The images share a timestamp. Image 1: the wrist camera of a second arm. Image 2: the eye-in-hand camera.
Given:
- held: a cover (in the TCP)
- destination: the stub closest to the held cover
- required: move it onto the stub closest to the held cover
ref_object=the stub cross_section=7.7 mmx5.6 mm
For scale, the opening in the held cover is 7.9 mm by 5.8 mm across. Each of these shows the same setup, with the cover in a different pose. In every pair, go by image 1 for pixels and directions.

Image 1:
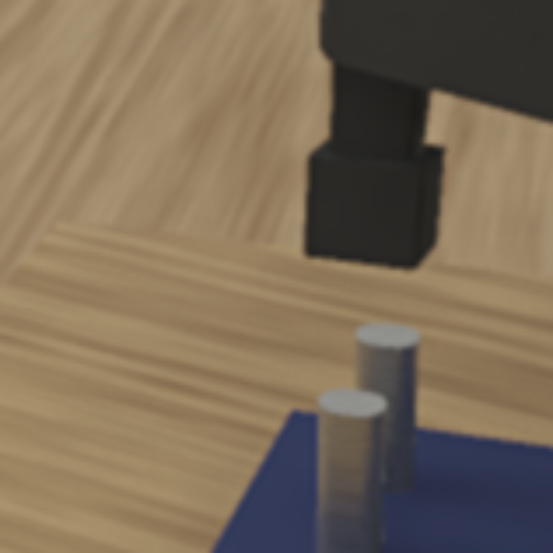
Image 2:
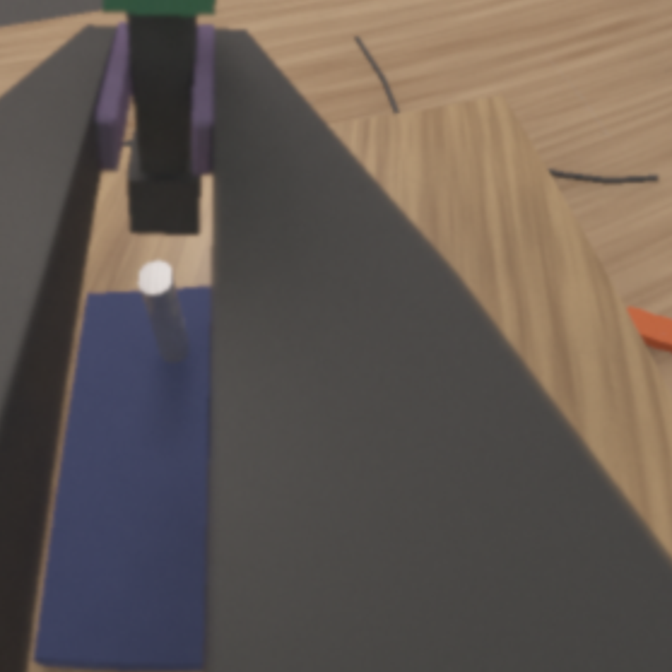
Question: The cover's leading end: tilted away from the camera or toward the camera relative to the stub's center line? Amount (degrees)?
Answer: 8 degrees toward

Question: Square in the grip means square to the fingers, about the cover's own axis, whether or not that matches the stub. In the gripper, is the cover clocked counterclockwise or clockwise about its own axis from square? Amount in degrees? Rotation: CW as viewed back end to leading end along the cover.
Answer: 0 degrees

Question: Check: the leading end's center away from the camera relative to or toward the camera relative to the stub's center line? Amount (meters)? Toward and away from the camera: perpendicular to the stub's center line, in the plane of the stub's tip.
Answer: 0.0046 m away

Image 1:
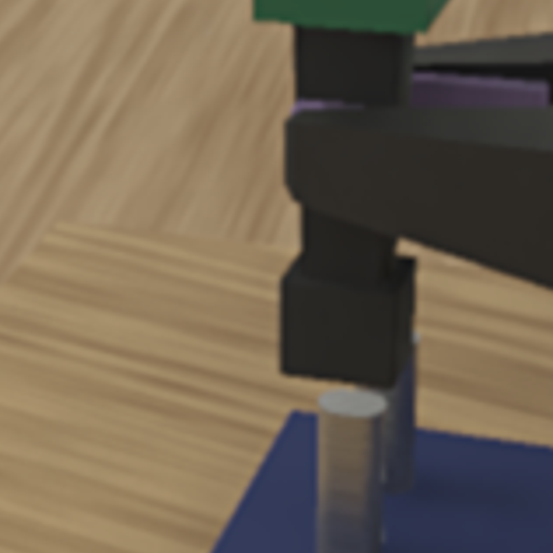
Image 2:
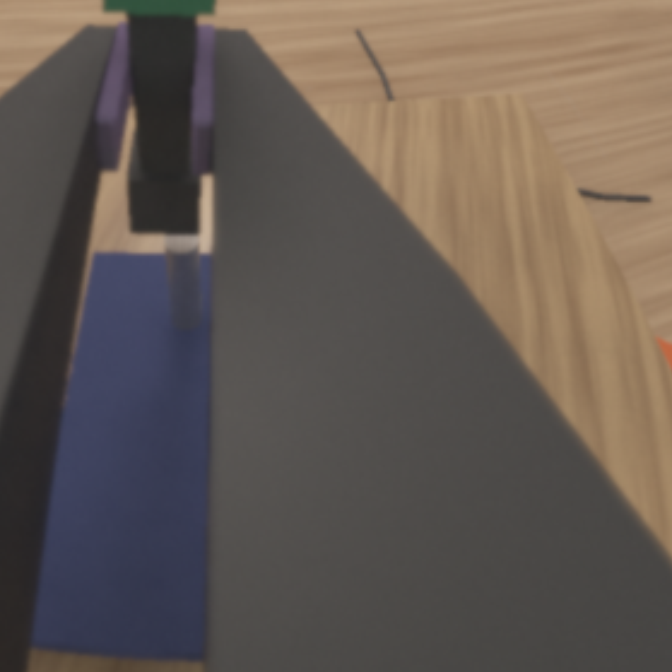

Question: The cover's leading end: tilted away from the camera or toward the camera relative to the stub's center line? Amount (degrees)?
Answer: 2 degrees toward

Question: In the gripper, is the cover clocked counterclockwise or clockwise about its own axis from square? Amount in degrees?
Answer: 0 degrees

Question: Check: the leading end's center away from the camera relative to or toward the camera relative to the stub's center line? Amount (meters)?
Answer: 0.0020 m toward
